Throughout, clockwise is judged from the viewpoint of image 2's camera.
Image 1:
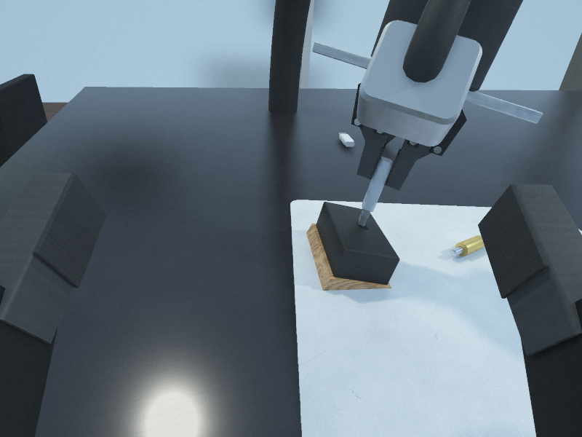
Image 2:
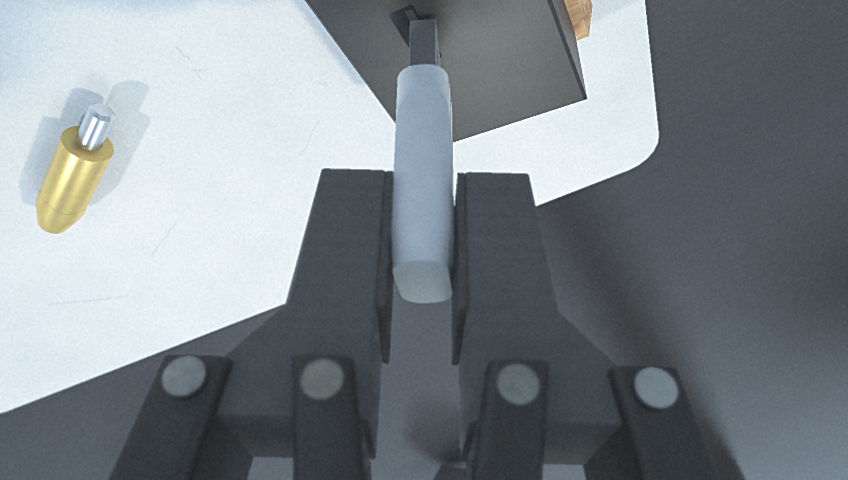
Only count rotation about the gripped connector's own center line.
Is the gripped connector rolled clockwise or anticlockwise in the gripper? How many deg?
Anticlockwise, 7°

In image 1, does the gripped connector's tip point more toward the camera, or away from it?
Away
